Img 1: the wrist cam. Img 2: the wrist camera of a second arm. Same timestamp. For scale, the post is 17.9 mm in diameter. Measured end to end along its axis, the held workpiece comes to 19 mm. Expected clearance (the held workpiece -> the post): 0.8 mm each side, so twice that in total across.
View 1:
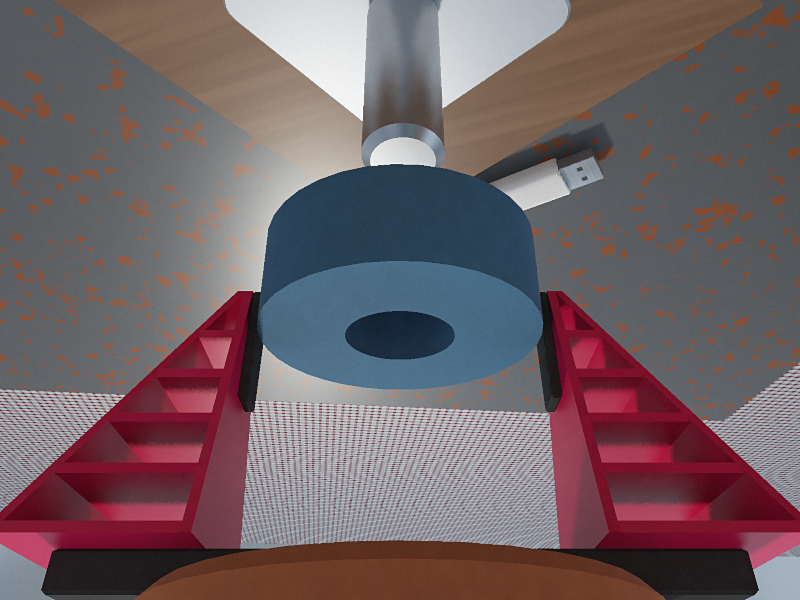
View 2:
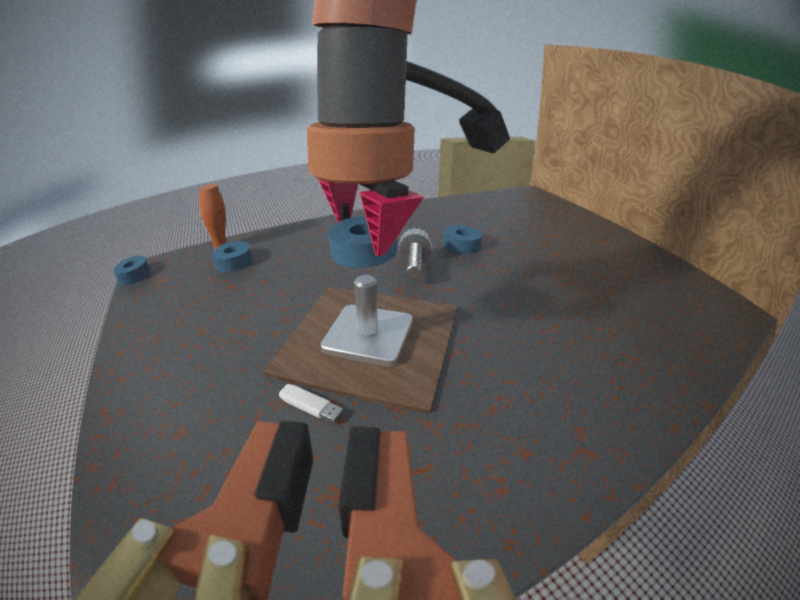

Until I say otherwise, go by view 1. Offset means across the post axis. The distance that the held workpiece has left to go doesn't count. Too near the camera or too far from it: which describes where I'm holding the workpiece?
Too near the camera.

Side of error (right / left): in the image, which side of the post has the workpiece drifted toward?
Left

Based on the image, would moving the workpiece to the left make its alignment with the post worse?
Yes

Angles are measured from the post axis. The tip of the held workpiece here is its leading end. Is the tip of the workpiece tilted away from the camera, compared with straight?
No
